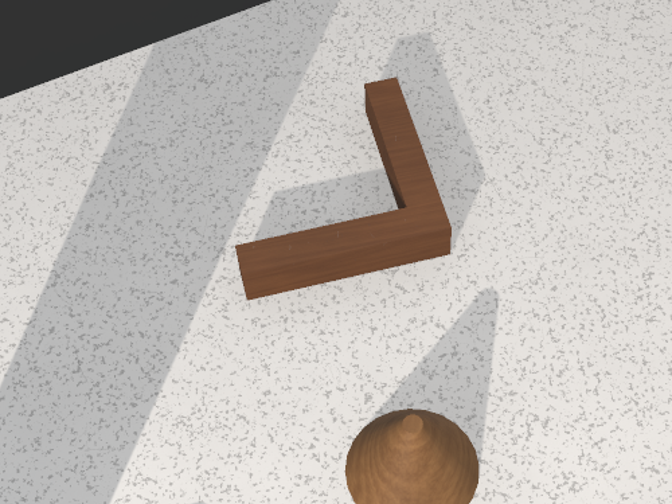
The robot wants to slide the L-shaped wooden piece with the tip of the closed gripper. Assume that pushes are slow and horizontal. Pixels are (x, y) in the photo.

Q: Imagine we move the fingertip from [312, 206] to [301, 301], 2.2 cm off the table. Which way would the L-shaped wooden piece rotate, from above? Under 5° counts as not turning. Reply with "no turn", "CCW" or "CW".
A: CCW
